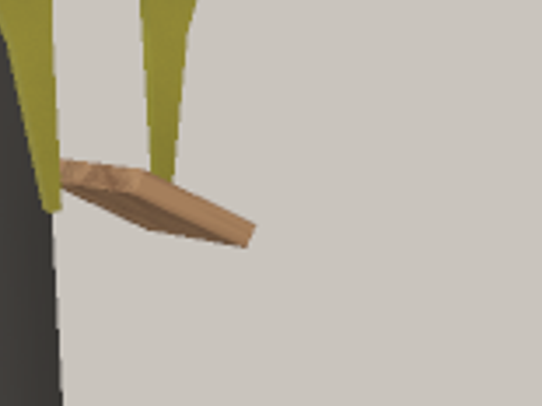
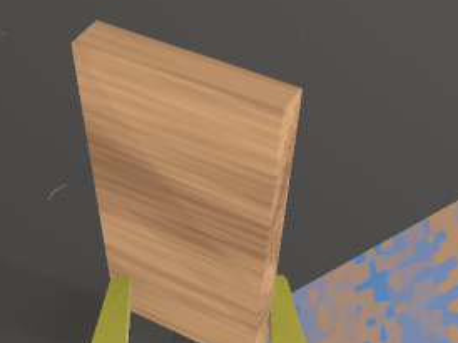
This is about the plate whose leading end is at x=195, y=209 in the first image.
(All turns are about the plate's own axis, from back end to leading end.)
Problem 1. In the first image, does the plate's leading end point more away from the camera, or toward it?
Toward

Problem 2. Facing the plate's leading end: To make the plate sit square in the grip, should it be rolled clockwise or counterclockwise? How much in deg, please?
Counterclockwise, 28.8°

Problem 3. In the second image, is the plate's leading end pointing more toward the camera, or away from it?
Toward
